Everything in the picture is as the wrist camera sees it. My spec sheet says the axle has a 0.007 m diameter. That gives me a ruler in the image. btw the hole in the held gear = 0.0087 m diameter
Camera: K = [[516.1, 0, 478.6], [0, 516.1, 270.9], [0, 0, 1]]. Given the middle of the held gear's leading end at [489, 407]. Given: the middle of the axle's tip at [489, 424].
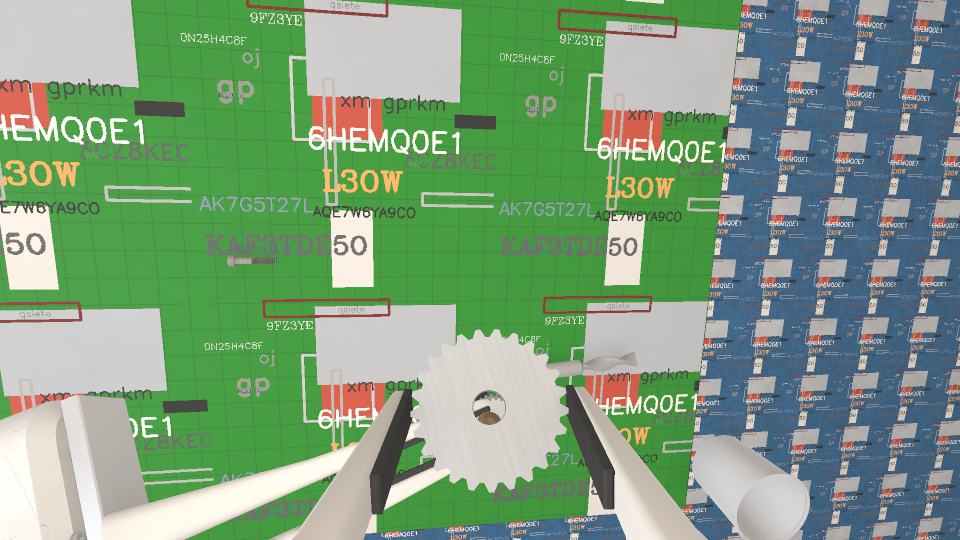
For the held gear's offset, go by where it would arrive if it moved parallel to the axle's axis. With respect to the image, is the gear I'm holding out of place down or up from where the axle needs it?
up
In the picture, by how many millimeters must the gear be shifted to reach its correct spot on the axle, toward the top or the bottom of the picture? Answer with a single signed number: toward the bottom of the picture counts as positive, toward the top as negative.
+4.4 mm
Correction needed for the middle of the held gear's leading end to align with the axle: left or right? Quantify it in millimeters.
Left, 0.1 mm
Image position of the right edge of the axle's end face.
[495, 424]
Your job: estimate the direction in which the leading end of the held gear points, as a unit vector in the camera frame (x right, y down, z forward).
[0.02, 0.27, 0.96]
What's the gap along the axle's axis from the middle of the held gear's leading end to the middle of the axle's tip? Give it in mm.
Unclear from nearly end-on: roughly 0 to 15 mm. A side view would settle it.
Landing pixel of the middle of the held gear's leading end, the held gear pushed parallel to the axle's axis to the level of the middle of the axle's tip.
[489, 408]
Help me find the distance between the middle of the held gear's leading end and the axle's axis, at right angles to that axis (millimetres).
4.4 mm
